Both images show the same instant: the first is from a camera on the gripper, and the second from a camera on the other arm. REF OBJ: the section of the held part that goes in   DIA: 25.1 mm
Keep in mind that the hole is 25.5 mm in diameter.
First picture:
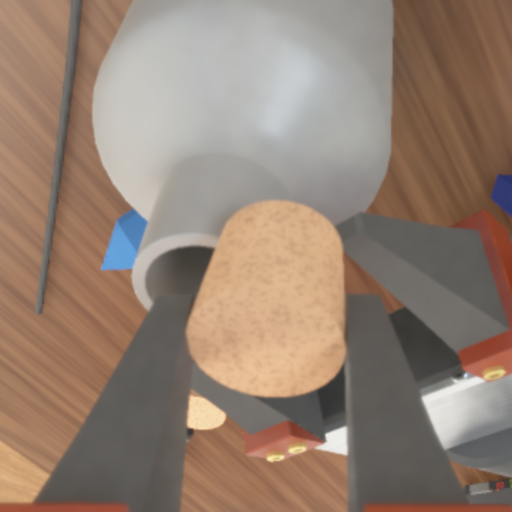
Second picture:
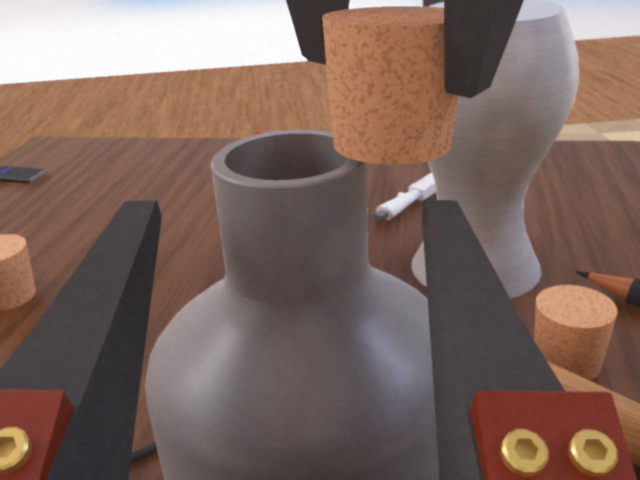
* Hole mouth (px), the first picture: (206, 291)
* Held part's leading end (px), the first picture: (281, 250)
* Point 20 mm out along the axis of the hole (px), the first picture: (188, 369)
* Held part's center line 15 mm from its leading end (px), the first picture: (272, 306)
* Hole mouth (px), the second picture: (288, 154)
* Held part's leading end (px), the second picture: (392, 145)
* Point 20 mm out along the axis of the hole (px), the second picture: (280, 53)
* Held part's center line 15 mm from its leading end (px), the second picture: (393, 68)
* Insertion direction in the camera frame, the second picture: [0.05, 0.88, 0.48]
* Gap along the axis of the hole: 1 mm
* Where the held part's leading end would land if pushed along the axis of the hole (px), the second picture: (392, 148)
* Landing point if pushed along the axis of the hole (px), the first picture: (282, 247)
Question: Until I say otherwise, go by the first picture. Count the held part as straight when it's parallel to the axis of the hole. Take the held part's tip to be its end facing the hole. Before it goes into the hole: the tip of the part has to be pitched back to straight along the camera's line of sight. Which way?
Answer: Toward the lens
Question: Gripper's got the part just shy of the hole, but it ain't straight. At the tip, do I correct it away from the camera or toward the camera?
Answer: Toward
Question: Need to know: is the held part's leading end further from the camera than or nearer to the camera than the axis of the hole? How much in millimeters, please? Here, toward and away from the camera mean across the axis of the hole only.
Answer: 16 mm nearer
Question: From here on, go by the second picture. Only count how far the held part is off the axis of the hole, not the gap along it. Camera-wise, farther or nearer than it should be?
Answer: Farther
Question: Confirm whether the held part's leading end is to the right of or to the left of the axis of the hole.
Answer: Right
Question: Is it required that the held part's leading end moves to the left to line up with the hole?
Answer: Yes
